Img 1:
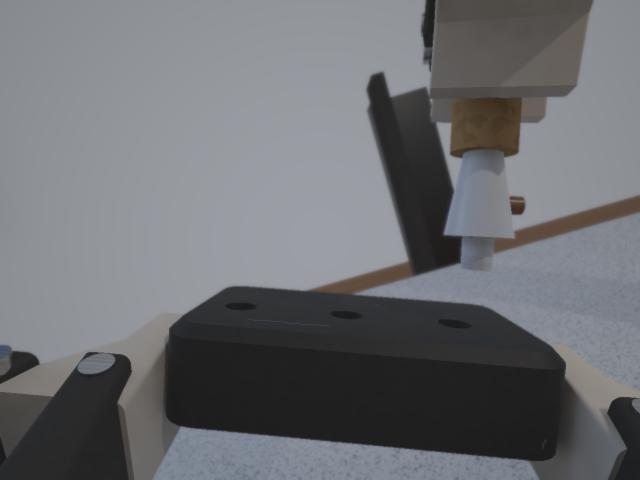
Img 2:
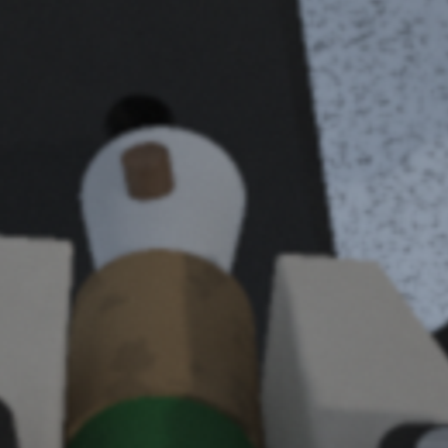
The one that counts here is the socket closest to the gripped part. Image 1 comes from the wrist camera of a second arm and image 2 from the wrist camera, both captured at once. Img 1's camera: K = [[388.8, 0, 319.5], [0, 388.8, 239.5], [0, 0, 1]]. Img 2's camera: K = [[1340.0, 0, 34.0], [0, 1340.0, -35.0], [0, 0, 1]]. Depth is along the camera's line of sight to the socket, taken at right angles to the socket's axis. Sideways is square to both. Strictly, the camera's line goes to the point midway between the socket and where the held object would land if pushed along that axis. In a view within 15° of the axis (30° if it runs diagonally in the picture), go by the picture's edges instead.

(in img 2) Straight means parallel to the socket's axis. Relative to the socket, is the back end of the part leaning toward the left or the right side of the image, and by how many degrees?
Toward the left side, 2 degrees
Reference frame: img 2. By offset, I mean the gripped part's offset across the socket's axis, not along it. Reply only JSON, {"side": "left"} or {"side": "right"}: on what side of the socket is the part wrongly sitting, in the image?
{"side": "right"}
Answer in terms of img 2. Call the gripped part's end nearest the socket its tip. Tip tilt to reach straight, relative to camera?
2° away from the camera.
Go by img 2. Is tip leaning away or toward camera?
toward
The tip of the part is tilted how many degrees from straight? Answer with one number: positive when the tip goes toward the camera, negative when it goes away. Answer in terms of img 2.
+2°
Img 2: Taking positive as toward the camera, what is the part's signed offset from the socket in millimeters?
+2.6 mm
